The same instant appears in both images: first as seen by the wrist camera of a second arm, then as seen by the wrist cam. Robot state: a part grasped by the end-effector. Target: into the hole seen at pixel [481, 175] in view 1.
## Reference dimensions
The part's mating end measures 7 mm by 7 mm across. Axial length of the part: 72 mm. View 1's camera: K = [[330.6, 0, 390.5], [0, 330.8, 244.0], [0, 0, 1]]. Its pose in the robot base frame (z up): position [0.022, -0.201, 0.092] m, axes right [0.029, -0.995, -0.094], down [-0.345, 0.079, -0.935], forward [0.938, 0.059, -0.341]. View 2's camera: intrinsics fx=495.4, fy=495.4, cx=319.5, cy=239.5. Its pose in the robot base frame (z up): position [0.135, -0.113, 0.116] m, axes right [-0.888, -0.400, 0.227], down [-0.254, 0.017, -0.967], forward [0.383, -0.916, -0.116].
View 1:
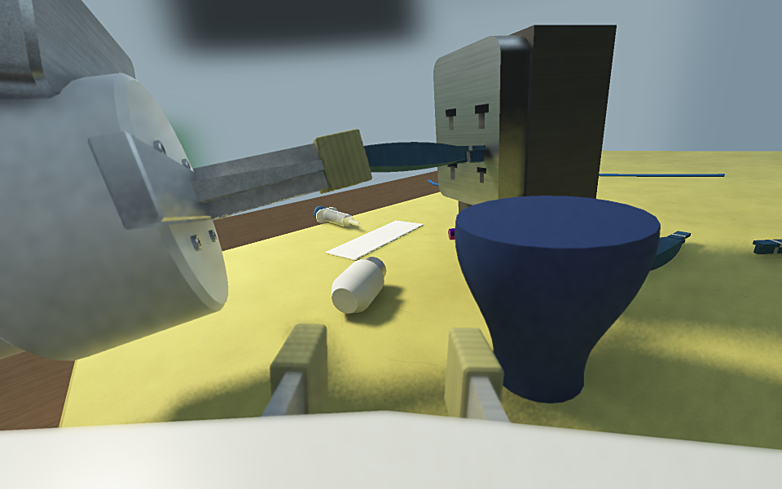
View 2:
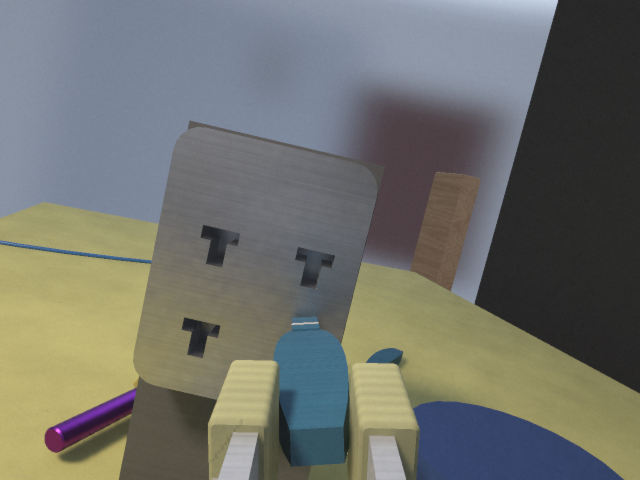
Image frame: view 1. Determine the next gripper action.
Swing the part's tail end 5° down in the image and 4° away from the camera, pivoting on its tip. Twist it 15° clockwise, as seen from its tail end. Shift the part 9.7 mm down in the image and 3.4 mm away from the camera. Then slide it straight in.
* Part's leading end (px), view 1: (481, 154)
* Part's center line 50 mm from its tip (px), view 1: (385, 158)
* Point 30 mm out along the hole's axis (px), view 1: (427, 184)
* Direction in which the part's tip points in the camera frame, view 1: [0.91, -0.14, 0.39]
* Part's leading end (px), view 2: (304, 329)
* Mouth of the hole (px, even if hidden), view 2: (291, 360)
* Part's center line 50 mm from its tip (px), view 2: (311, 390)
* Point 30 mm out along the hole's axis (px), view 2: (280, 408)
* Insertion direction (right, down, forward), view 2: [0.02, -0.12, 0.99]
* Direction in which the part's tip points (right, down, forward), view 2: [-0.05, -0.04, 1.00]
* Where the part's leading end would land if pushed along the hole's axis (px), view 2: (305, 327)
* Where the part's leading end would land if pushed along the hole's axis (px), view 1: (483, 154)
